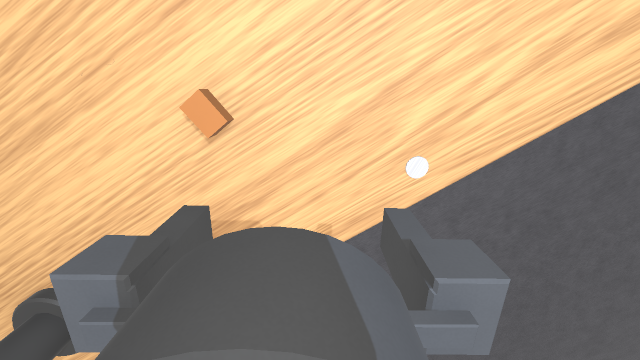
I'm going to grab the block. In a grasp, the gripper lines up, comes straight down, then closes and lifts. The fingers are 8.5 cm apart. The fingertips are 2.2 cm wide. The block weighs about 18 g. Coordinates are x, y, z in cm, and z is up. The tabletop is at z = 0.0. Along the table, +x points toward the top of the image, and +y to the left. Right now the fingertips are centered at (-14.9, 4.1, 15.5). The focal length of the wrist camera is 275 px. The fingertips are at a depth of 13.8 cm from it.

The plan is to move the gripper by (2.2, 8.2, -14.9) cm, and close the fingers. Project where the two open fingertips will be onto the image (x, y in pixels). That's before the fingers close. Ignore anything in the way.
(180, 134) and (267, 135)

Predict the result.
It slips out as the fingers close.
